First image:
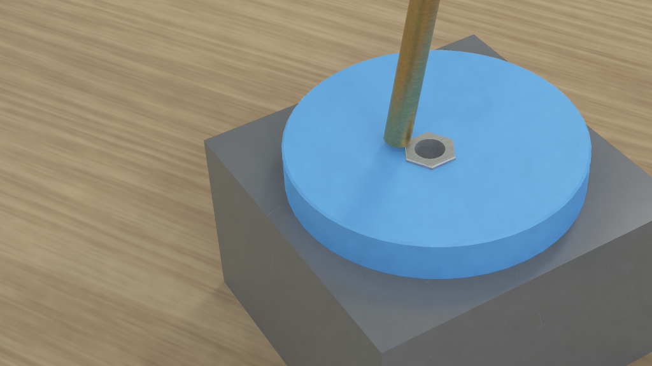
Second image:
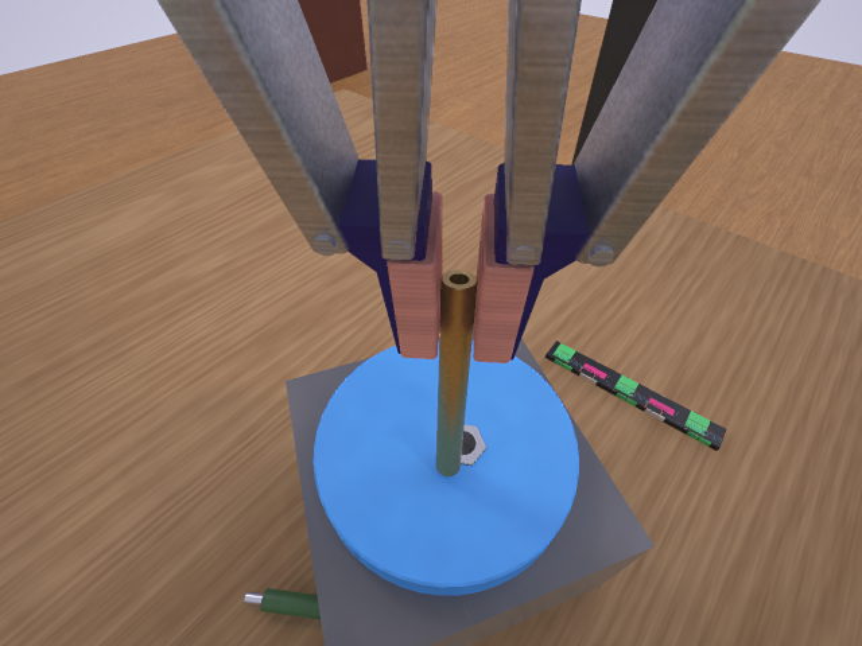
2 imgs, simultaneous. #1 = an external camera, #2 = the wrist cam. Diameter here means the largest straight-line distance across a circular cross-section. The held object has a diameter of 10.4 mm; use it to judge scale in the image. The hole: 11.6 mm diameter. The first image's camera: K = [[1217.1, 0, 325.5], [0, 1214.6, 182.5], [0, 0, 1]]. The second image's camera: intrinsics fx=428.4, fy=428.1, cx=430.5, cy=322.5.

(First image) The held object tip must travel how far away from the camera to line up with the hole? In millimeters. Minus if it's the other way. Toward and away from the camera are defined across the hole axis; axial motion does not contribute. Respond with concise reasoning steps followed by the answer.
The first image: tip at (397, 139), hole at (429, 148)
The second image: tip at (448, 465), hole at (462, 442)
Let g be the gap along the axis, d the offset away from the first image's camera, and s the offset to the right in the first image
s ≈ -12.3 mm
In the first image it looks 3.5 mm out along the axis: 0.77 g + 0.64 d + 0.01 s = 3.5
In the second image it looks -5.1 mm across the axis (right is positive): -0.99 d + 0.11 s = -5.1
Solving: g = 1.6 mm, d = 3.8 mm
Final answer: -3.8
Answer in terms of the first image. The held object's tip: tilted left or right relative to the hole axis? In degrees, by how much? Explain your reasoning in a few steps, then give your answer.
Tip at (397, 139)
50 mm back along its center line: (419, 28)
If it were straight, that would be at (396, 28)
The difference has a component of 22.9 px right
At about 2.87 px/mm, that's 22.9 / 2.87 = 8.0 mm
Its top leans asin(8.0 / 50) = 9° that way, so its tip points left
Final answer: Left, 9 degrees
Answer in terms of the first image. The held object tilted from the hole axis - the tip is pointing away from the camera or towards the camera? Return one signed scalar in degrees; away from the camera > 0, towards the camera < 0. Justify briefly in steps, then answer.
If it were straight, the held object would be seen about 51° from end-on
It's seen about 52° from end-on
Its top leans 52 - 51 = 1° away from the camera, so its tip points towards the camera
Final answer: -1
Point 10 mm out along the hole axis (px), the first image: (430, 127)
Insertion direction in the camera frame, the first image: [0.04, 0.75, 0.66]
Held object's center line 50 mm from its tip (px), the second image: (453, 383)
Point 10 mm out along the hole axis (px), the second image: (463, 431)
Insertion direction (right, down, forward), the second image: [0.01, 0.67, 0.75]
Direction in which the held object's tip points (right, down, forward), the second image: [-0.01, 0.78, 0.63]
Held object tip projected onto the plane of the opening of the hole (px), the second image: (448, 467)
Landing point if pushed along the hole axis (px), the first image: (397, 142)
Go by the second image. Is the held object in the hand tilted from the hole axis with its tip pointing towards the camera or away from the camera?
Towards
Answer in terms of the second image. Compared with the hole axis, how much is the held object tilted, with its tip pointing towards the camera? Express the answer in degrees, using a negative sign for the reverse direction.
9
